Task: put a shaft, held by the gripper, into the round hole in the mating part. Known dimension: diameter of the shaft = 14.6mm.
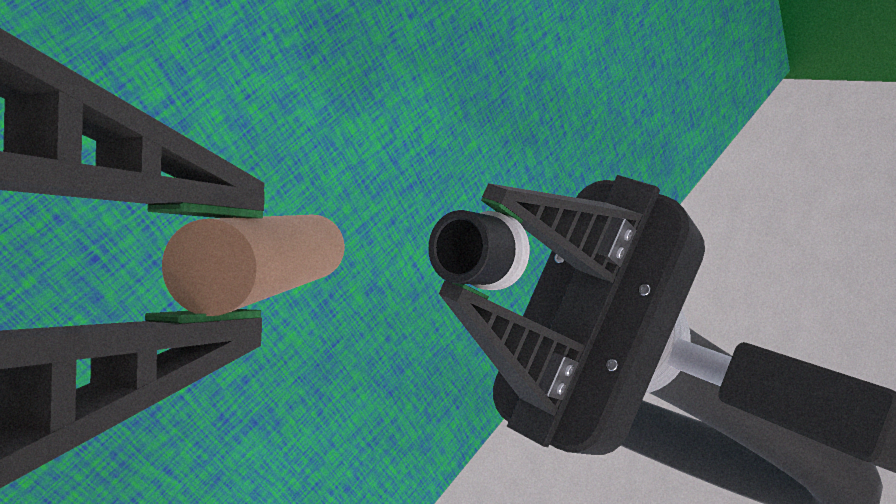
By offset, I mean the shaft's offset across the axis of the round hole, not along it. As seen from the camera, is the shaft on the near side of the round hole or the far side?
near

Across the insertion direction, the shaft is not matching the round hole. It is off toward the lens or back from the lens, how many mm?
Toward the lens, 2.6 mm.

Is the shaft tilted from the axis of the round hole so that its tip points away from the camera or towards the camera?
Away

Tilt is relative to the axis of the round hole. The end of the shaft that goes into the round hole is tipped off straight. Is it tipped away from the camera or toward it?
away

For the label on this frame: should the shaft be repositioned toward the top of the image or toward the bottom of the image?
Top

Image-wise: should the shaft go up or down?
Up

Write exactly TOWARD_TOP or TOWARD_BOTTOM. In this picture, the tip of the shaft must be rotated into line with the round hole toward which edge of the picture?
TOWARD_BOTTOM
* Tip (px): (312, 246)
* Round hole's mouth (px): (457, 246)
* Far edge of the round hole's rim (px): (435, 244)
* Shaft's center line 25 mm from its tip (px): (279, 253)
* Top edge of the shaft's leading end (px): (315, 214)
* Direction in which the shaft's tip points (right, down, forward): [0.08, -0.06, 0.99]
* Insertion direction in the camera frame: [0.55, 0.06, 0.83]
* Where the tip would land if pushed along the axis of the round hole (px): (463, 260)
